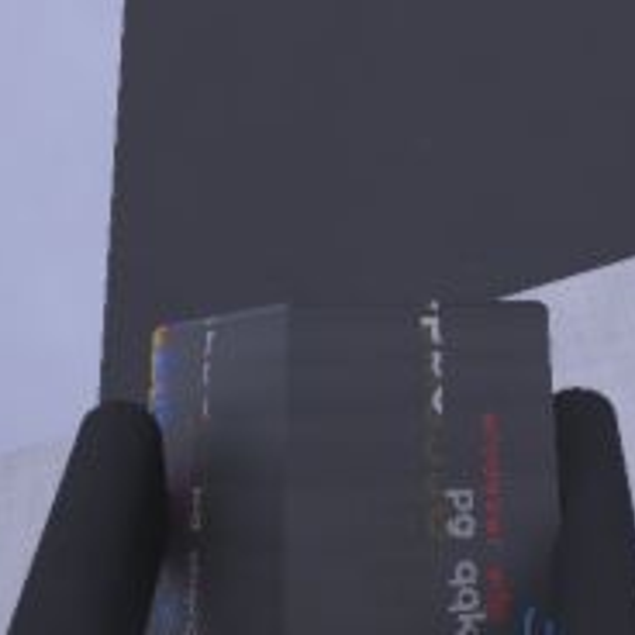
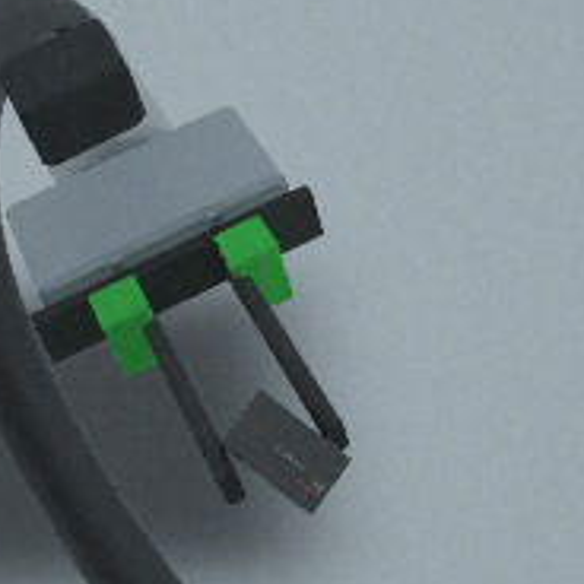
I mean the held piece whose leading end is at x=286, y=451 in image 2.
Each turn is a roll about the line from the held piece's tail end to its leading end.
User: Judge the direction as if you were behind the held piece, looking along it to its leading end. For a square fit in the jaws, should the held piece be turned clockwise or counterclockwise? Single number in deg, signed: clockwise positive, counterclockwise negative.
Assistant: -26.9
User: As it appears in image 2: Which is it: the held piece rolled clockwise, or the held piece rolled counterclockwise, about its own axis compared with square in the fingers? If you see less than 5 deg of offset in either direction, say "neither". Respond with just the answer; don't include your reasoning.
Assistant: counterclockwise
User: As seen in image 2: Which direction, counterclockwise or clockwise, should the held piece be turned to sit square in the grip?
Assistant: clockwise
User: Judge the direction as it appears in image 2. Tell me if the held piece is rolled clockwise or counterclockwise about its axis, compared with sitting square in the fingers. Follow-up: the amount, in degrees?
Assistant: 26.9 deg counterclockwise
